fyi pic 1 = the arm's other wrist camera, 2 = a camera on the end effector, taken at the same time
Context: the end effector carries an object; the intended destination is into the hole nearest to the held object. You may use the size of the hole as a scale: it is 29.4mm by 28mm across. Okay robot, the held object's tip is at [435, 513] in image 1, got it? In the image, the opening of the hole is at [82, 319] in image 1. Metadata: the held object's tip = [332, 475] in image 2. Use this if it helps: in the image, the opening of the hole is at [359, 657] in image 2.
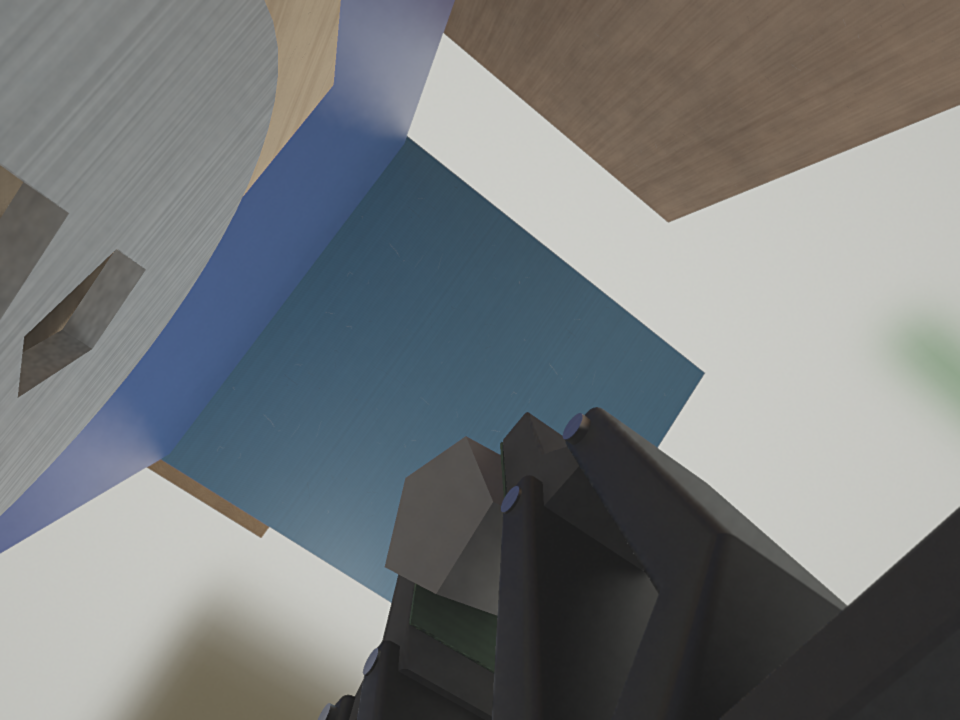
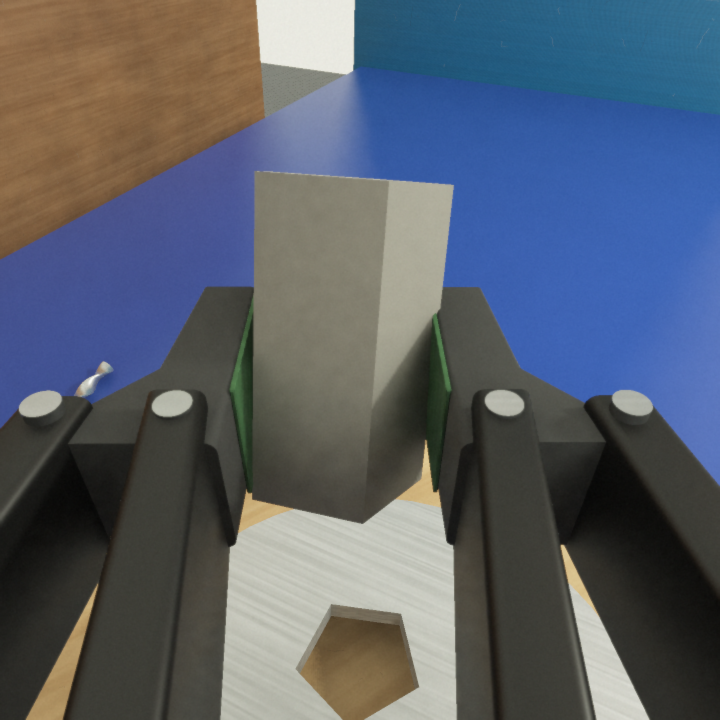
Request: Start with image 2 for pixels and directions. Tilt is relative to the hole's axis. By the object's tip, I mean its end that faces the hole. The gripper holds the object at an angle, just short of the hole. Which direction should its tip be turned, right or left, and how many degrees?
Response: Right, 2 degrees

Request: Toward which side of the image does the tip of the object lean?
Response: Left
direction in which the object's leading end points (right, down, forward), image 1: [-0.72, -0.46, -0.53]

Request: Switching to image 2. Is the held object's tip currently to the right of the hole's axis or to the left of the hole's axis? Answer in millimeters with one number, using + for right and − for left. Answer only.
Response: -6

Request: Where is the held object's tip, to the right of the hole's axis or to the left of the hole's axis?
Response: left
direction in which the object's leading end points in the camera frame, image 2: [-0.07, 0.95, 0.32]

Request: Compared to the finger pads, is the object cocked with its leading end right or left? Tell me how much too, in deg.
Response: 4° left
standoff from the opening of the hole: 67 mm

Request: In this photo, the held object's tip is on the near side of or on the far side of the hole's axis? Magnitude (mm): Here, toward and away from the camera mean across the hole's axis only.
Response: 0 mm
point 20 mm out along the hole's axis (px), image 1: [190, 390]

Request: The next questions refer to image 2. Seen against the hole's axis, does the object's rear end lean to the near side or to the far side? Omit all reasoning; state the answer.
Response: far side

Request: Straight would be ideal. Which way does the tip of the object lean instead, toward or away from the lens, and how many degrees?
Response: Toward the lens, 21°
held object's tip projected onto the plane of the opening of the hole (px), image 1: [100, 289]
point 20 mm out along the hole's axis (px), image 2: [361, 615]
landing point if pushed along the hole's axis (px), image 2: [333, 657]

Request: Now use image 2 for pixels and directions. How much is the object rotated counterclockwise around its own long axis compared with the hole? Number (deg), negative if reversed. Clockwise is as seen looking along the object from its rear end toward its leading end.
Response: 26

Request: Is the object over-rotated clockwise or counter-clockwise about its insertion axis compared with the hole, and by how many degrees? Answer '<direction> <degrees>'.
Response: counter-clockwise 26

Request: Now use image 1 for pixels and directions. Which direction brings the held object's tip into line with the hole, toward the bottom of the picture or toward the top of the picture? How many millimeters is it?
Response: 5 mm down

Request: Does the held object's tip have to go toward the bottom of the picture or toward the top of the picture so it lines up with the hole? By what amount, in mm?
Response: 5 mm down
